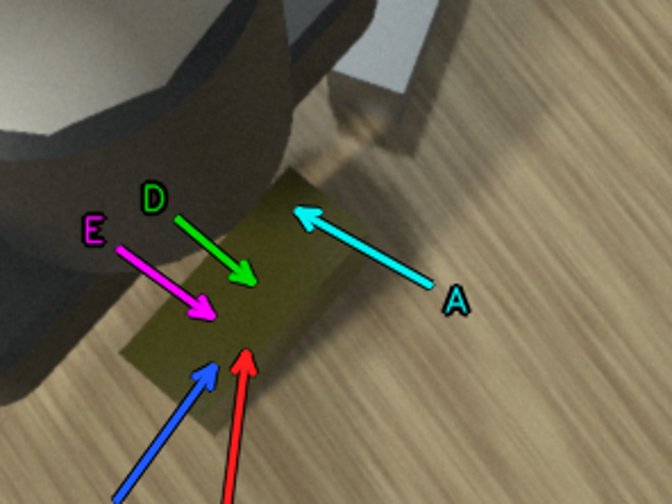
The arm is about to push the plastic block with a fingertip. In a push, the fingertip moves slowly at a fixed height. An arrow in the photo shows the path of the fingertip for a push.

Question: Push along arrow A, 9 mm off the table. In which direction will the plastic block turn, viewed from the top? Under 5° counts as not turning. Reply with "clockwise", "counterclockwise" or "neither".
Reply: counterclockwise
